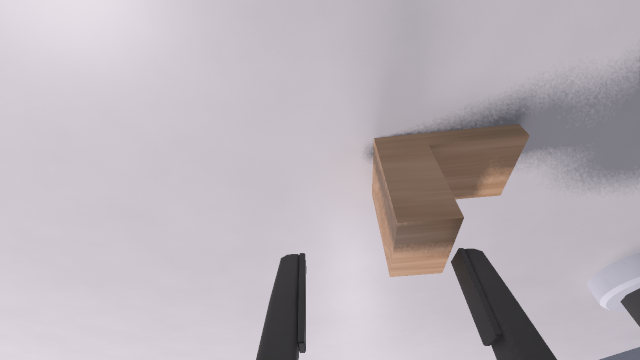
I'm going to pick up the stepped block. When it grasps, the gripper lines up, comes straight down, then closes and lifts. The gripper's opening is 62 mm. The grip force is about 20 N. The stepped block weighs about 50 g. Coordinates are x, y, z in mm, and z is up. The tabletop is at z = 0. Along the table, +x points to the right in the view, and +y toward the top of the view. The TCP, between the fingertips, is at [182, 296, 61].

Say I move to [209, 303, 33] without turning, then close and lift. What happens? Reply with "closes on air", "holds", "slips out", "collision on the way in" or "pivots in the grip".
holds

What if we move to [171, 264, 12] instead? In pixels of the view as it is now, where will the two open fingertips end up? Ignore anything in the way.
[289, 216] and [390, 213]
